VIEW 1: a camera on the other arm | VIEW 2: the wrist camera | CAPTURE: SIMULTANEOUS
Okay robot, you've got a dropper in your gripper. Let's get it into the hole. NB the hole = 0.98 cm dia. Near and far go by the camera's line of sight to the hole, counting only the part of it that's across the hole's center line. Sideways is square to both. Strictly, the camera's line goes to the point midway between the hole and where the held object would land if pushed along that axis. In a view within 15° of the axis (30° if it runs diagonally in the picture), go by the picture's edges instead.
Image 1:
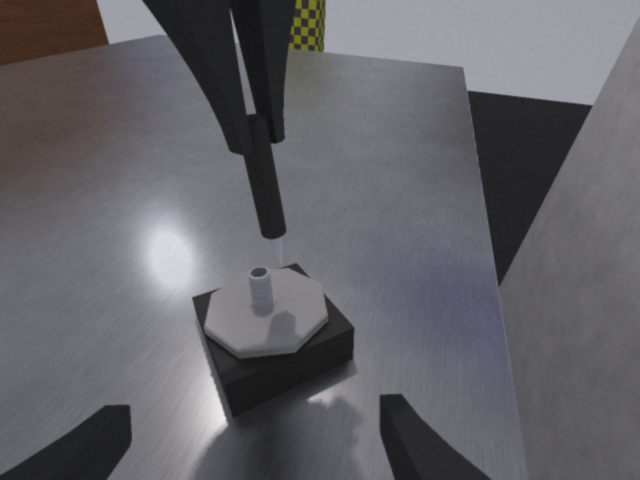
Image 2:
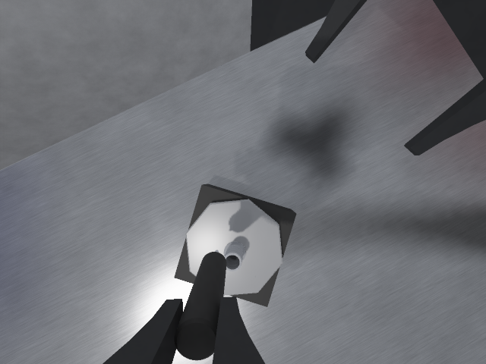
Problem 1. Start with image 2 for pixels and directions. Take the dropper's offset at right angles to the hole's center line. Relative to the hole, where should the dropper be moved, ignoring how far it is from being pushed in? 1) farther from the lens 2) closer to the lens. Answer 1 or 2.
1
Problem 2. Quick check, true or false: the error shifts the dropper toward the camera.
True
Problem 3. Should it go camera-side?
No.
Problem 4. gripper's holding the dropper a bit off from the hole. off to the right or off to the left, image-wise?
to the left
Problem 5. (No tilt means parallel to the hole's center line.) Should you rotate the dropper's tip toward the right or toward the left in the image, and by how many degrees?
Toward the right, 5°
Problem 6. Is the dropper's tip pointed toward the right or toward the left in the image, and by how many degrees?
Toward the left, 5°
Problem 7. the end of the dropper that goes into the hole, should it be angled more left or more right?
right
